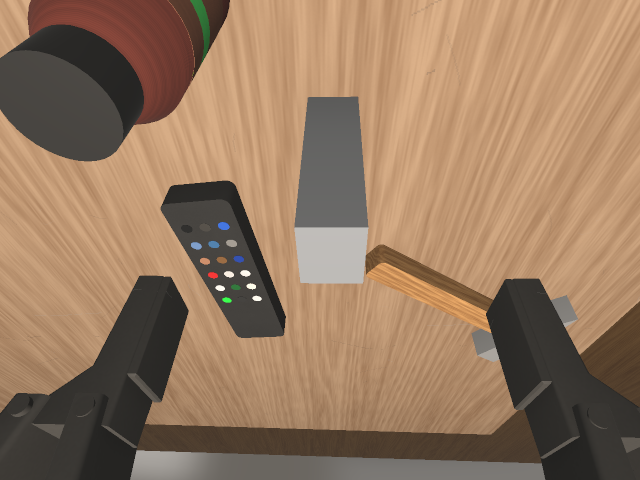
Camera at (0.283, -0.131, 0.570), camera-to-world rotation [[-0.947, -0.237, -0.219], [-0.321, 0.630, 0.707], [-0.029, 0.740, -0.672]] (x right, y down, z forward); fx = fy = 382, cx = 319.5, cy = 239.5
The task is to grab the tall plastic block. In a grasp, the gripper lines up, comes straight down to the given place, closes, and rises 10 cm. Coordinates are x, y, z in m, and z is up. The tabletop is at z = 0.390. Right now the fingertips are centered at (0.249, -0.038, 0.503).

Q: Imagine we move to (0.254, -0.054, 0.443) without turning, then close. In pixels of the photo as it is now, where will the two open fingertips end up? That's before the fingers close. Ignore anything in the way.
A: (212, 140) and (466, 138)

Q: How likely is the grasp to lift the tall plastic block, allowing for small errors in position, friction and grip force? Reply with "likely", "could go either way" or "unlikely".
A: unlikely

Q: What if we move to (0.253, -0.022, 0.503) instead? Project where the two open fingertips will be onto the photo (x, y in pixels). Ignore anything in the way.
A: (165, 316) and (451, 320)

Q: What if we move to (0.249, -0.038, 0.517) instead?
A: (168, 333) and (507, 338)
